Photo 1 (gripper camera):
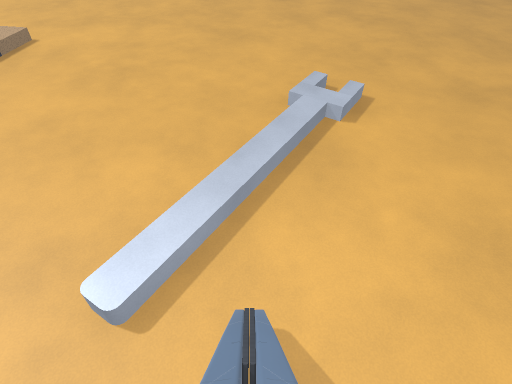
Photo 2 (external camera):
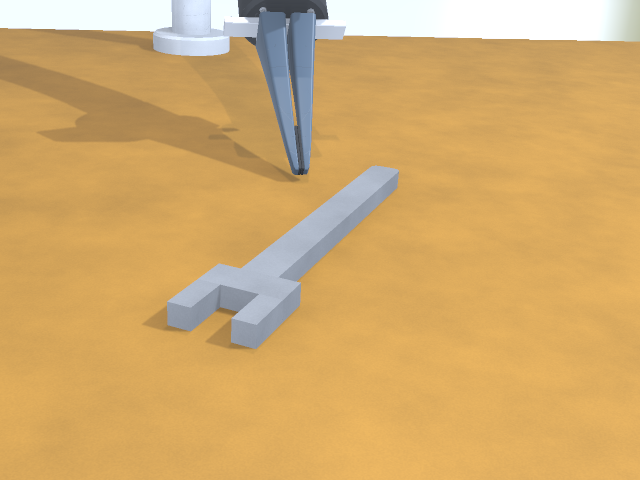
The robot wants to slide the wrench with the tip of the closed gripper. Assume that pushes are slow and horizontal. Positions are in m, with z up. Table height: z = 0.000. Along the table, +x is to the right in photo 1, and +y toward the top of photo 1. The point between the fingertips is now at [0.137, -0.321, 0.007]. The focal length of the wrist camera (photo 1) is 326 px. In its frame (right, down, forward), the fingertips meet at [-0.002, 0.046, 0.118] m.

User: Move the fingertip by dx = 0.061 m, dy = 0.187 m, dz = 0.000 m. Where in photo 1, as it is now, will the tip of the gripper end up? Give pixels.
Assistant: [330, 88]

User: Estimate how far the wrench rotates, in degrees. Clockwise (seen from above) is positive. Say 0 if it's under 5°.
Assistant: -9

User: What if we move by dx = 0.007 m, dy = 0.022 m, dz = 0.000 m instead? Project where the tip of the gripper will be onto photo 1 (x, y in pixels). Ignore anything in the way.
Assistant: [267, 267]

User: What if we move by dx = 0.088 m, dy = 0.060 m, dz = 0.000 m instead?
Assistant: [429, 204]

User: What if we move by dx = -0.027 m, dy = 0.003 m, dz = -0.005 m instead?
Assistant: [178, 315]
